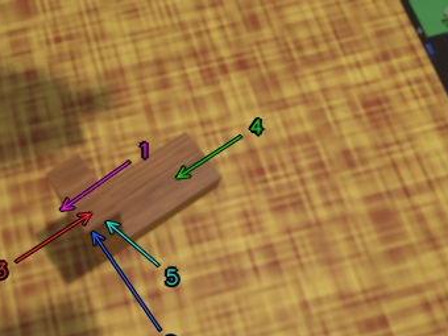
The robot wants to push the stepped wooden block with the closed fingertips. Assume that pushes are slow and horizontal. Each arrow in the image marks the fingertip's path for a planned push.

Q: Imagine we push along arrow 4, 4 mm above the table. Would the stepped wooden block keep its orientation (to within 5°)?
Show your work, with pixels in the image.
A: The push goes from (240, 136) to (177, 177).
In the image, it goes mostly left.
The center of mass is at (124, 201). Projected to the push's height, it's at (125, 211).
The push's line passes through the center of mass.
Pushing left, through the center of mass, slides it with almost no turn.
Answer: Yes.
